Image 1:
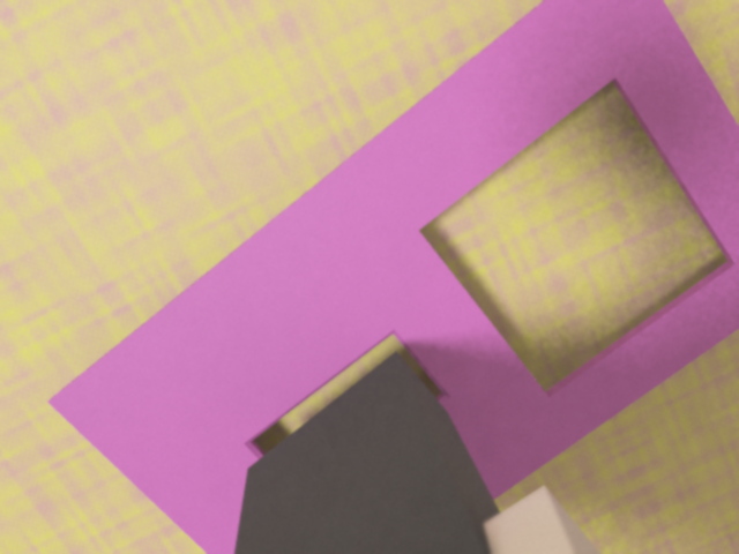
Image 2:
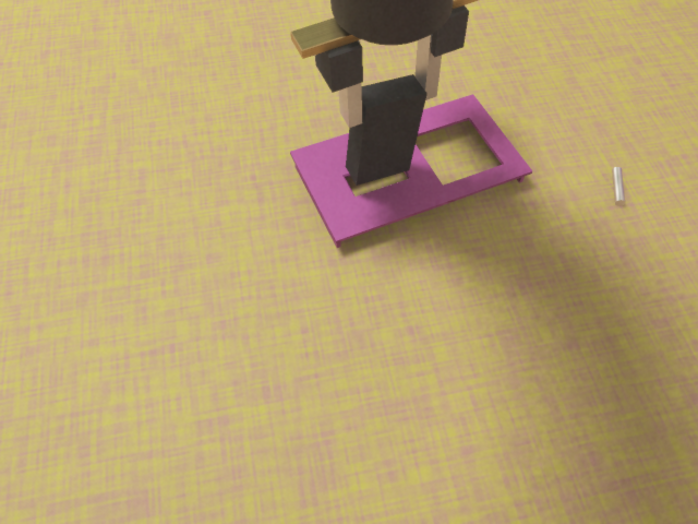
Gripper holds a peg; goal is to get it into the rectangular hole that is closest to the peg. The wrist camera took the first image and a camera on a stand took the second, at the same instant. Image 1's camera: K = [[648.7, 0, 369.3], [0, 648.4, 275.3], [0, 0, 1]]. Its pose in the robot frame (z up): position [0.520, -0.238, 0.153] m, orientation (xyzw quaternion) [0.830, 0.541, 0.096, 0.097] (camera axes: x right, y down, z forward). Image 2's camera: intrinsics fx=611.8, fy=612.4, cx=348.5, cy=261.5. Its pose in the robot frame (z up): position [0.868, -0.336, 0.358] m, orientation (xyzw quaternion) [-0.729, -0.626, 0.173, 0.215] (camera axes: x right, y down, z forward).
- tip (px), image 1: (348, 440)
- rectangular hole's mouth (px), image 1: (347, 420)
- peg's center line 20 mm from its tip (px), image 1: (355, 488)
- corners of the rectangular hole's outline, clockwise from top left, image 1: (249, 444), (393, 335), (445, 397), (304, 500)
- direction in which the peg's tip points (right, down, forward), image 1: [-0.10, -0.22, 0.97]
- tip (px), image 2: (377, 168)
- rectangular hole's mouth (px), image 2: (376, 176)
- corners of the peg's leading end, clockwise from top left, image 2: (345, 166), (397, 152), (409, 170), (356, 185)
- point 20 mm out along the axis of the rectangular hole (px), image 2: (378, 158)
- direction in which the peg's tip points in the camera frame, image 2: [-0.08, 0.56, 0.83]
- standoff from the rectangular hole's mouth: 8.9 mm
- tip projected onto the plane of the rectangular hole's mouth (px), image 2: (376, 176)
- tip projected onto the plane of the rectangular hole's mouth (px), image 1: (347, 420)

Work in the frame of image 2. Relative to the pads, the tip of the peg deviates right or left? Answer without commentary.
left

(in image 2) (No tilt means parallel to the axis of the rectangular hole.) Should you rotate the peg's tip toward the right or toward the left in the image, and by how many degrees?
Toward the right, 3°

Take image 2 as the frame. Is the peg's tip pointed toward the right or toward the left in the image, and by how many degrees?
Toward the left, 3°

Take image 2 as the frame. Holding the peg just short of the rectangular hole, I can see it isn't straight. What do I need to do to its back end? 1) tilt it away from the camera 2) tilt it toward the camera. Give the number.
2

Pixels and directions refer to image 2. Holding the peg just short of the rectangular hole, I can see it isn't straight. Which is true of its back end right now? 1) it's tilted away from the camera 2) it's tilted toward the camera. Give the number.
1

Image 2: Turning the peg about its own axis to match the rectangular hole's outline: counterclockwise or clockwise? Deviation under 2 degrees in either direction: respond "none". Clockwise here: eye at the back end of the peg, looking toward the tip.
none

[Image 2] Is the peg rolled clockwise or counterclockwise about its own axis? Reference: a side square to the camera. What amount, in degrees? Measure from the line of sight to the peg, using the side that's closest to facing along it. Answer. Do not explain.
32 degrees counterclockwise

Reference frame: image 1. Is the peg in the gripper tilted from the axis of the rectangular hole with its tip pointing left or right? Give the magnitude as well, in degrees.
3 degrees left

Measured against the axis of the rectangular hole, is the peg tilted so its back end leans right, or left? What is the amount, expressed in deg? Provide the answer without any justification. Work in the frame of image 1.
3 degrees right
